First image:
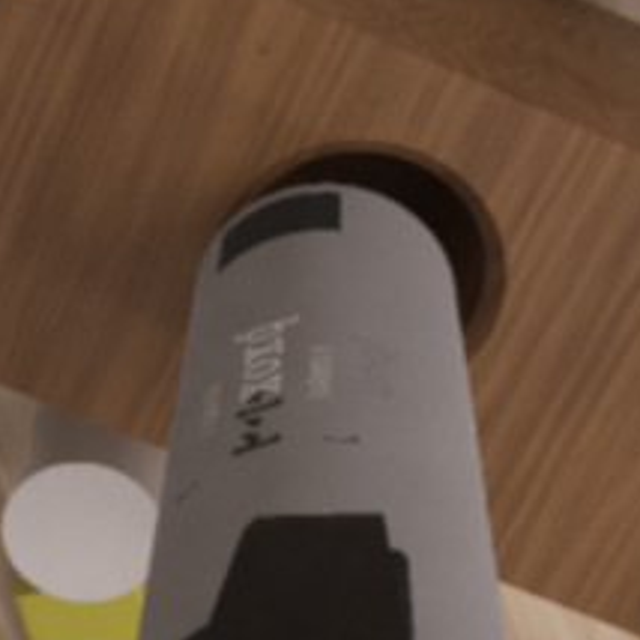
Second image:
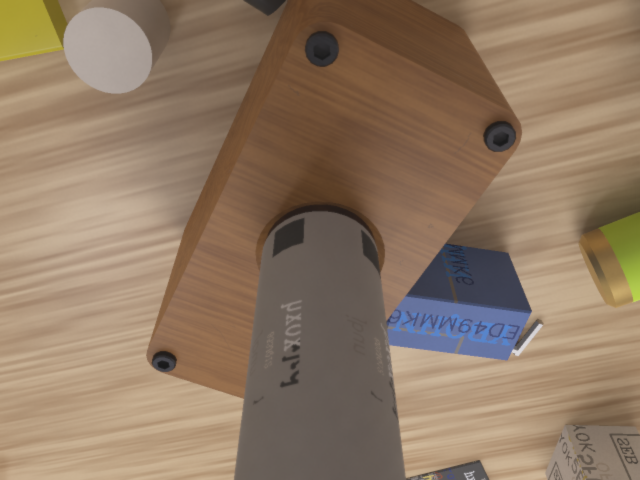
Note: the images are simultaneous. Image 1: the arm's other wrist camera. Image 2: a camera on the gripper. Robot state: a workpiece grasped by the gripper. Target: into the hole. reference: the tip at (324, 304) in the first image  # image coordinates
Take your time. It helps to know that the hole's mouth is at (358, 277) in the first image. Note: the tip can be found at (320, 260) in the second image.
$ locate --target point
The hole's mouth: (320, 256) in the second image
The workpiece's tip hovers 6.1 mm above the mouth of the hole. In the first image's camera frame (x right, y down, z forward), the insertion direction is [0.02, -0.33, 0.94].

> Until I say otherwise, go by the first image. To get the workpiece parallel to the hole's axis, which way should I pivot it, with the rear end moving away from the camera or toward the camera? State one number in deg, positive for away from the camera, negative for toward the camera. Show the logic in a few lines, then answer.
Tip at (324, 304)
30 mm back along its center line: (323, 459)
If it were straight, that would be at (323, 459)
The difference has a component of 0.0 px toward the camera
At about 9.94 px/mm, that's 0.0 / 9.94 = 0.0 mm
Its rear end leans asin(0.0 / 30) = 0° that way
=> 0
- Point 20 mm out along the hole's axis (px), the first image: (361, 368)
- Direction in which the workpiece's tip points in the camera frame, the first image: [0.02, -0.33, 0.94]
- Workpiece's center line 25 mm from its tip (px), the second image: (320, 335)
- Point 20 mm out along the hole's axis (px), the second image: (320, 311)
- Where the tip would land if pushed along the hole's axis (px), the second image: (320, 244)
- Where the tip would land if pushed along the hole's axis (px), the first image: (325, 279)

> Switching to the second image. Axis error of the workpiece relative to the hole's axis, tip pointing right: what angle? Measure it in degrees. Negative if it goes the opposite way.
0
